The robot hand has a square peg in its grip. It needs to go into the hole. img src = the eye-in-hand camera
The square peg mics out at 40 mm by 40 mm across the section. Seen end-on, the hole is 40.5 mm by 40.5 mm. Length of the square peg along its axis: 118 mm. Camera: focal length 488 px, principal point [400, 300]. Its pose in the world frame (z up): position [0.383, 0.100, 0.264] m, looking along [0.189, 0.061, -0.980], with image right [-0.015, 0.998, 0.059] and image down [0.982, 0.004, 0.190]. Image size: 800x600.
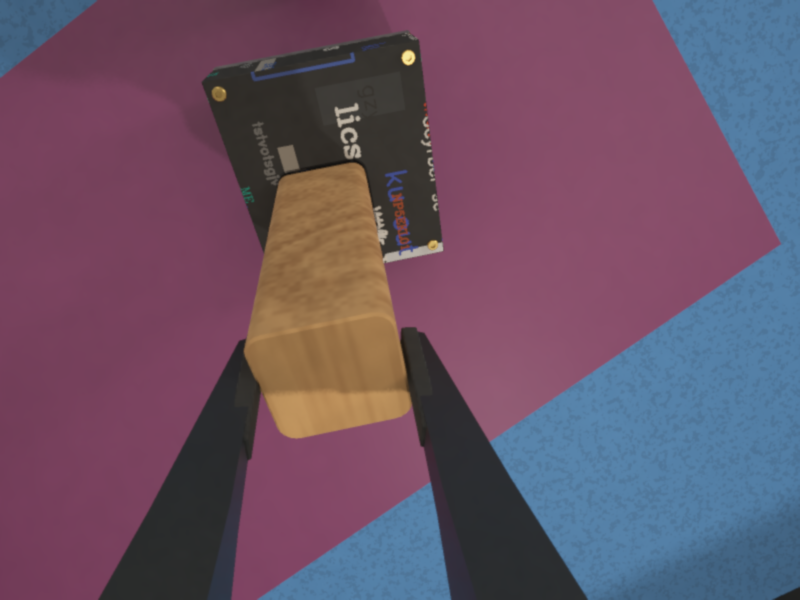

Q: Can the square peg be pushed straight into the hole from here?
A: Yes. It's lined up and straight, so slide it straight in.
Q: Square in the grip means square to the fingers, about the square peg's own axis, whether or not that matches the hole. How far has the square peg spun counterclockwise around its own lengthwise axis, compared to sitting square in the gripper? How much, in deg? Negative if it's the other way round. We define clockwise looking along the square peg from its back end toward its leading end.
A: 12
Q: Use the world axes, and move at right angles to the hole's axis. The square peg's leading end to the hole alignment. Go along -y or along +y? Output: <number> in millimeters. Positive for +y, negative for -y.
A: 0.0
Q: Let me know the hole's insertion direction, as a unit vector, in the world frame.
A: [-0.39, -0.08, -0.92]
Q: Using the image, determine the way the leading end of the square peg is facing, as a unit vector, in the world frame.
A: [-0.39, -0.08, -0.92]
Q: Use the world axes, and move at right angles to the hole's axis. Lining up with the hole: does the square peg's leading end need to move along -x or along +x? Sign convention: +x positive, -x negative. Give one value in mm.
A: 0.1
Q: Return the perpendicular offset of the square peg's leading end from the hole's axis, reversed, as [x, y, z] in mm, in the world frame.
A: [0.1, 0.0, -0.1]
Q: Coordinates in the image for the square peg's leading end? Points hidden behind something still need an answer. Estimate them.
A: [329, 209]
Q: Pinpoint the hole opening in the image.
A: [329, 207]
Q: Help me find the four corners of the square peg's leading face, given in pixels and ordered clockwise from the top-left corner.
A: [277, 178], [361, 161], [376, 236], [300, 252]
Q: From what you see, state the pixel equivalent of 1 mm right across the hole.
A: 2.1
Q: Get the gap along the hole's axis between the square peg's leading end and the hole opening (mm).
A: 2.4
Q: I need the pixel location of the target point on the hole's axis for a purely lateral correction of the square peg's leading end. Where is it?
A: [329, 209]
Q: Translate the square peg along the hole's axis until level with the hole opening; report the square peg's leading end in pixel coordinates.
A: [329, 207]
